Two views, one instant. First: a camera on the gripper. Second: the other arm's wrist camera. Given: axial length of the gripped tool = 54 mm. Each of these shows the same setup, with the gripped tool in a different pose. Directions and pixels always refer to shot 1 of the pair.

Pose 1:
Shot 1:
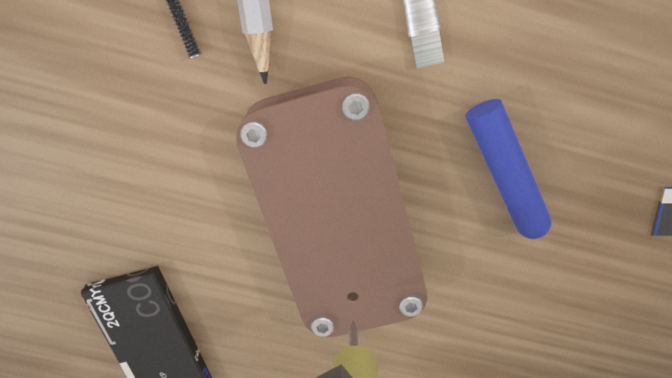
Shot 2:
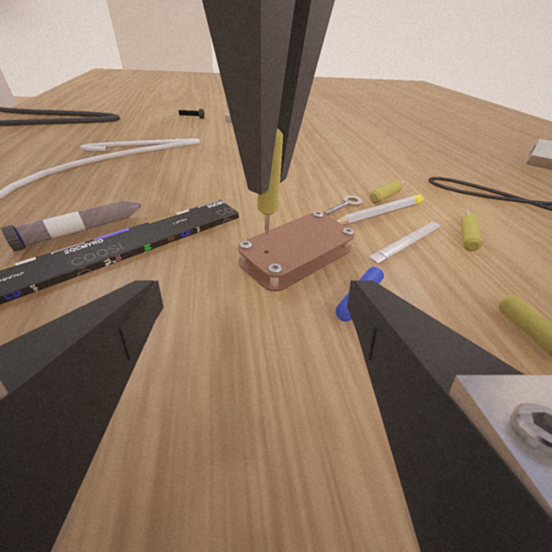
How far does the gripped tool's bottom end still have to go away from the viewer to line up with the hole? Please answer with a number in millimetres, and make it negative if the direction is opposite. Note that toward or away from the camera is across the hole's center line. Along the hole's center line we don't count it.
0.0

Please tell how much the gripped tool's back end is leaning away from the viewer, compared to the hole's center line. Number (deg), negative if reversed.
-0.1

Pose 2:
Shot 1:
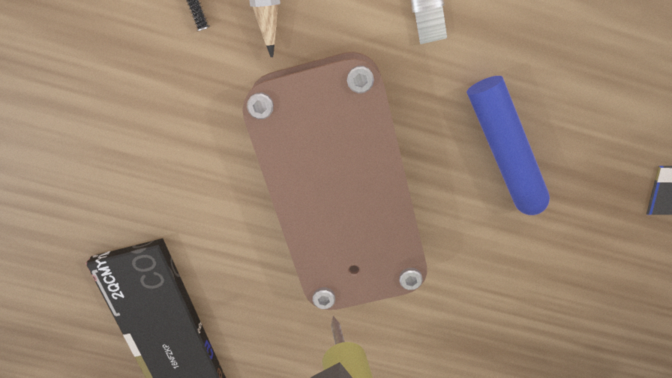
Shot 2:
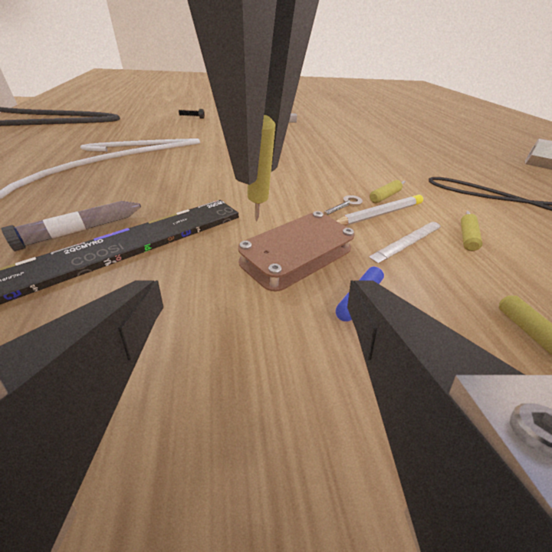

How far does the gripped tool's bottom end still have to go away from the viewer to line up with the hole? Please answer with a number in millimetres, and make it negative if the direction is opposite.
-3.6

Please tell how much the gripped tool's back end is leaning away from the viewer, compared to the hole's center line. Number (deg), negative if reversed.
2.1

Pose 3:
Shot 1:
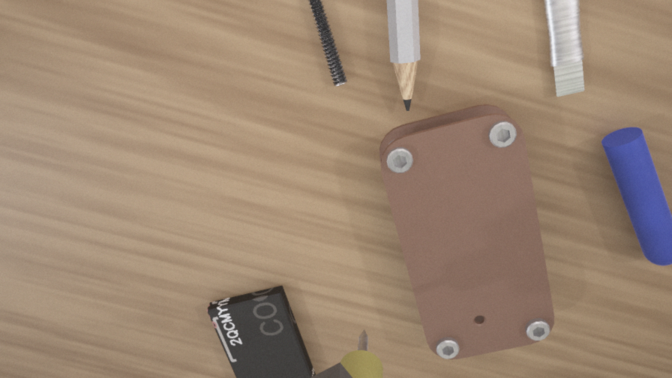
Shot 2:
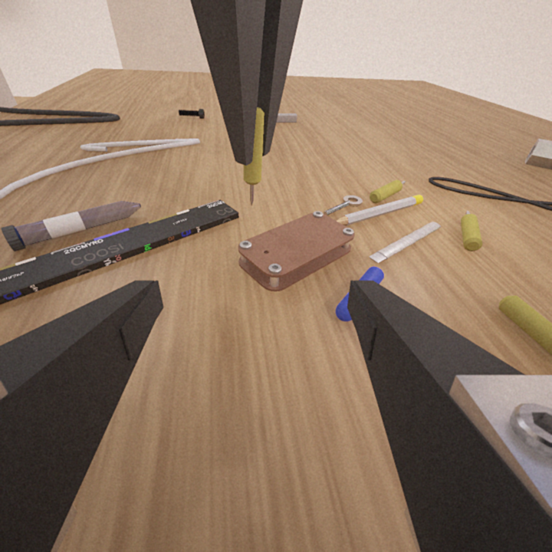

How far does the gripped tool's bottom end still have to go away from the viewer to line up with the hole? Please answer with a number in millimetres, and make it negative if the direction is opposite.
11.2

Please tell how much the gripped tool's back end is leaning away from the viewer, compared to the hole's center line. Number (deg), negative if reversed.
-3.4

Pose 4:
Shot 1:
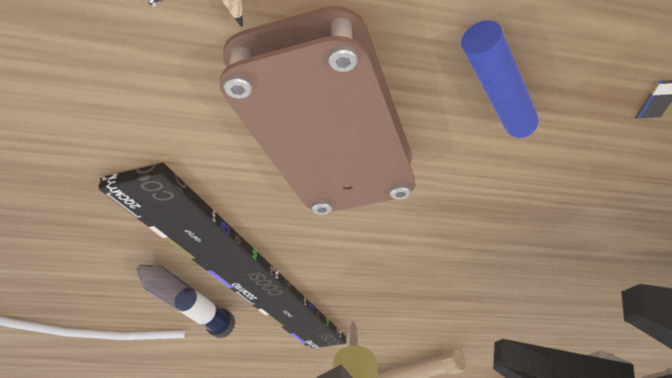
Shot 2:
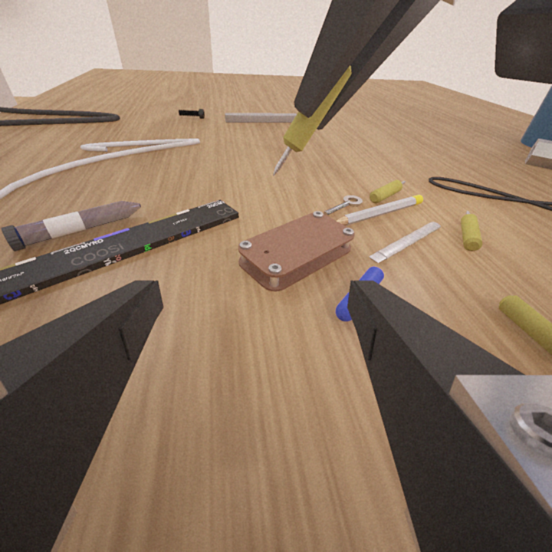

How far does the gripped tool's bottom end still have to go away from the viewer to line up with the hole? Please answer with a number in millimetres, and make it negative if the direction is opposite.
2.4

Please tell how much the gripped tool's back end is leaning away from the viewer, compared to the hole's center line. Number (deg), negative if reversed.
-34.1
